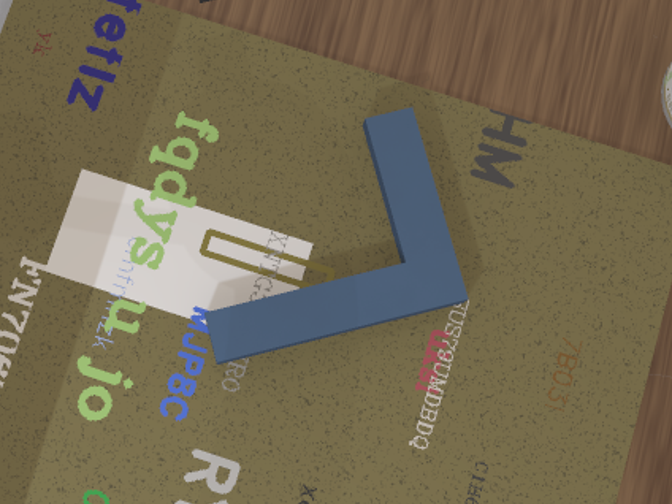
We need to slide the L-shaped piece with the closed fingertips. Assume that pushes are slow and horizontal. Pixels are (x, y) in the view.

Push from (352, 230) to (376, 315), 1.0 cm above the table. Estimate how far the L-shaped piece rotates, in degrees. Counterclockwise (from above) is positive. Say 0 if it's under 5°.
0
